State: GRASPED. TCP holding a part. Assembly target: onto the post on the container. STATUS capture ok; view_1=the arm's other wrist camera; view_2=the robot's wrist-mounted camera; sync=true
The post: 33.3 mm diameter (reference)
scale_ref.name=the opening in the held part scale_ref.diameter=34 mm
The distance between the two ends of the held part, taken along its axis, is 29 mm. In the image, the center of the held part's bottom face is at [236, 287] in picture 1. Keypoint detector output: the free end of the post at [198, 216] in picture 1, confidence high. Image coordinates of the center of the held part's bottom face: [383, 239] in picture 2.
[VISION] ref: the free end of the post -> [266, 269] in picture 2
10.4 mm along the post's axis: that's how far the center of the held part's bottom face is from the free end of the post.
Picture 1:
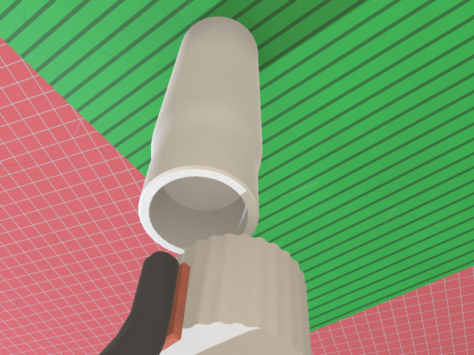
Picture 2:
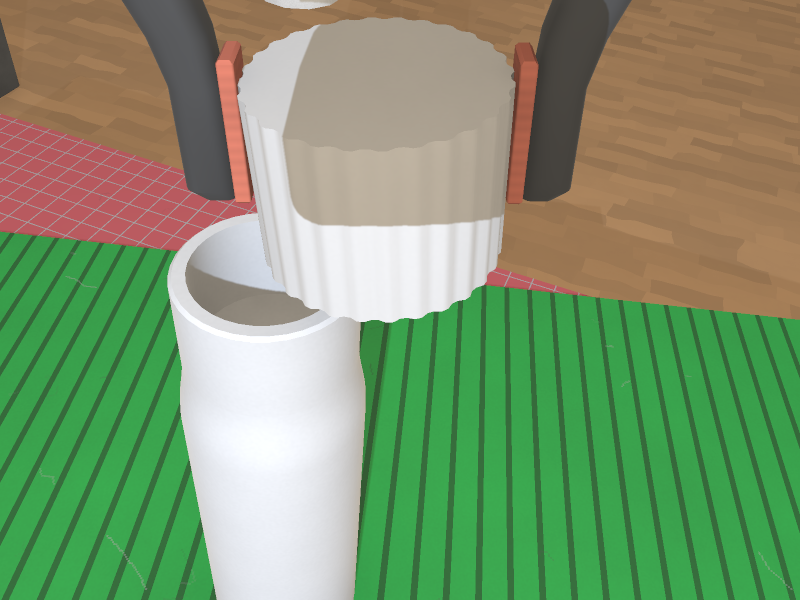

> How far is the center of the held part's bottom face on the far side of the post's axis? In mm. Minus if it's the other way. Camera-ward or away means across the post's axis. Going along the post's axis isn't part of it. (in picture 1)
16
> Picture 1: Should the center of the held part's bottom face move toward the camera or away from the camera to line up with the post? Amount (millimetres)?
toward, 16 mm
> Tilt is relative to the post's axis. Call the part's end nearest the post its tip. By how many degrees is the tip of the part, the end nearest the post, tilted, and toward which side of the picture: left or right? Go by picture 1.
3.1° to the right
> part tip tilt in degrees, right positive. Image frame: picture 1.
3.1
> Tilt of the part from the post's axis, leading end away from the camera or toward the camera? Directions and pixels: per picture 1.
away
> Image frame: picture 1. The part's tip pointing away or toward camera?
away
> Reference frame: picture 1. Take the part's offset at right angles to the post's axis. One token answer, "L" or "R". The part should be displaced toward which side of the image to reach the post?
L
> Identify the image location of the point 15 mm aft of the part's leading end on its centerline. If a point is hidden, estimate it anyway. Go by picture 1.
[232, 330]
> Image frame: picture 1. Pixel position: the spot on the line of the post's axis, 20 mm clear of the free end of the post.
[191, 271]
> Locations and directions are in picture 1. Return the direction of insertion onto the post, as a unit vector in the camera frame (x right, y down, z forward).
[0.01, -0.59, 0.81]
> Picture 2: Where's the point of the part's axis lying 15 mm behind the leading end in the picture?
[379, 161]
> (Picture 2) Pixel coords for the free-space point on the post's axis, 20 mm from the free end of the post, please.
[260, 173]
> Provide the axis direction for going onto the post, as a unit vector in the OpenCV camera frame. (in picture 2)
[-0.07, 0.72, 0.69]
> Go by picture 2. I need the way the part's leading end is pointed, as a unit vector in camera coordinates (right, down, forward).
[0.02, 0.73, 0.68]
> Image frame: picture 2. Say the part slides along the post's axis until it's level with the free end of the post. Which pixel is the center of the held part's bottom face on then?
[380, 286]
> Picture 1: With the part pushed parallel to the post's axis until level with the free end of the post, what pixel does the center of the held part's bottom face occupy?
[237, 259]
